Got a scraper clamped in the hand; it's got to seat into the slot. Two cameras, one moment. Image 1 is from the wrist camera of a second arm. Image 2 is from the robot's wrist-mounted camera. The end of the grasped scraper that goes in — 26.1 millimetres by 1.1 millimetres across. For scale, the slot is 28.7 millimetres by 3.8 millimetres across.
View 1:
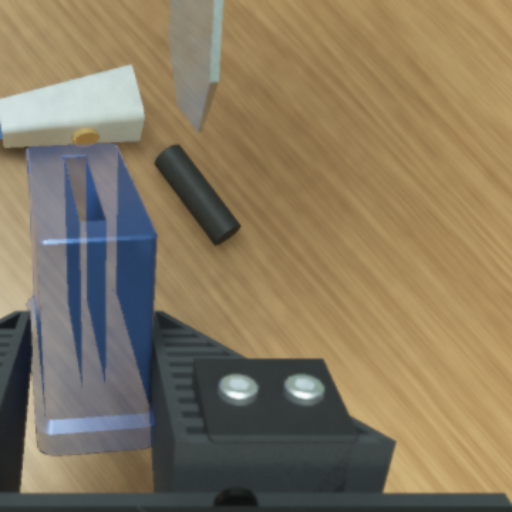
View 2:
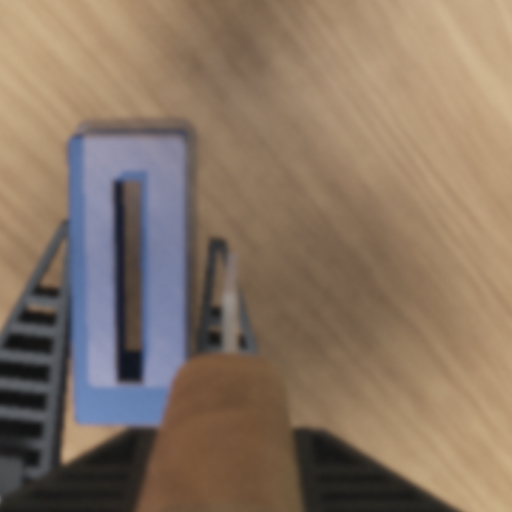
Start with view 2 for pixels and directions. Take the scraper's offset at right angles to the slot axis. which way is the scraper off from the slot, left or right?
right
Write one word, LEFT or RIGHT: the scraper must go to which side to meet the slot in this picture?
LEFT
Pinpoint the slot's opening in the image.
(128, 283)
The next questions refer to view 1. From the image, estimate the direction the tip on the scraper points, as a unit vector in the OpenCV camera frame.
[0.03, 0.85, 0.53]
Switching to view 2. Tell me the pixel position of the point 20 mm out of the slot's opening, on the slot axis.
(120, 302)
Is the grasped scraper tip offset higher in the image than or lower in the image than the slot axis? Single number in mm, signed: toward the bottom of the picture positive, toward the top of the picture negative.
6.7
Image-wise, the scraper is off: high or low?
Low
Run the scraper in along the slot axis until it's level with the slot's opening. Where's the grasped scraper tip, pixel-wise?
(231, 329)
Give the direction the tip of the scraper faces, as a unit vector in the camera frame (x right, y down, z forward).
[0.01, -0.24, 0.97]
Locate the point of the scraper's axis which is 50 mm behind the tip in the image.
(228, 422)
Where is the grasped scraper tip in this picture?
(233, 343)
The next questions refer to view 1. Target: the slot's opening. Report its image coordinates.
(83, 184)
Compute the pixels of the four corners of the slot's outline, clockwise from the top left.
(64, 155), (85, 154), (106, 219), (80, 220)
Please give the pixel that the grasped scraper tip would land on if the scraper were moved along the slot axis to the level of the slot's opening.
(184, 195)
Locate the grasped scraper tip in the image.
(188, 117)
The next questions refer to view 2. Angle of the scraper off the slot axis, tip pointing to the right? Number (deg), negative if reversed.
2
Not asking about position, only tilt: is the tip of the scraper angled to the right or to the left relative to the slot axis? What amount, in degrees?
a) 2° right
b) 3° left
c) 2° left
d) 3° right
a
